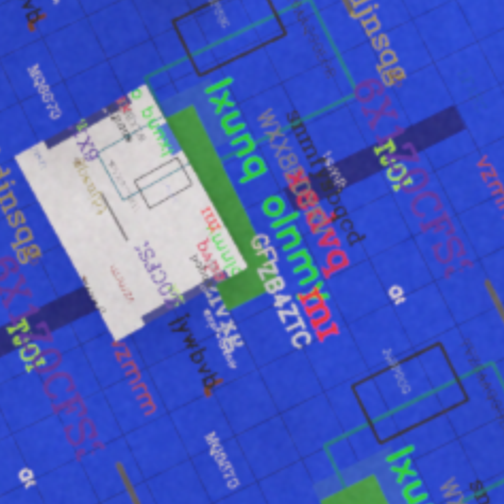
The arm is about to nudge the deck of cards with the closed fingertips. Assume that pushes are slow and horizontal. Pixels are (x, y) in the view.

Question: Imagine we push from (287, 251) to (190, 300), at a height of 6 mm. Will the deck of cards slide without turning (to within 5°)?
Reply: No

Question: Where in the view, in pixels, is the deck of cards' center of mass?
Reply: (133, 212)

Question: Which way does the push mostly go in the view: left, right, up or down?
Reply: left
